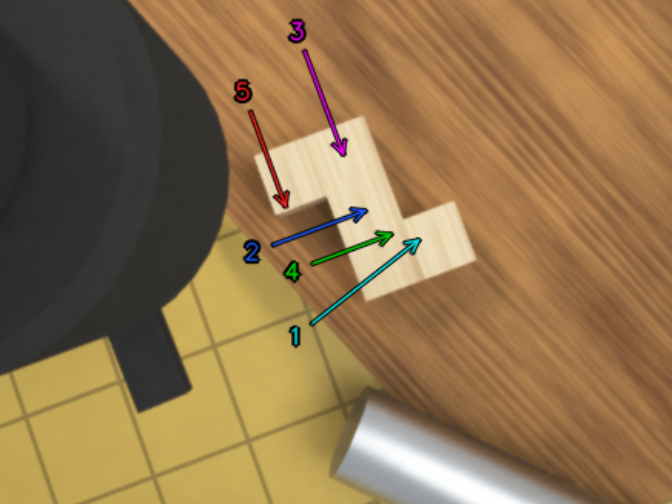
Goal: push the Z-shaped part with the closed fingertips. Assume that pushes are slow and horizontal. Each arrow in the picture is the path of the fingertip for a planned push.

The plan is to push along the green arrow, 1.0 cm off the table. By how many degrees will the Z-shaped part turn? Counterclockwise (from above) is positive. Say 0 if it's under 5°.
22
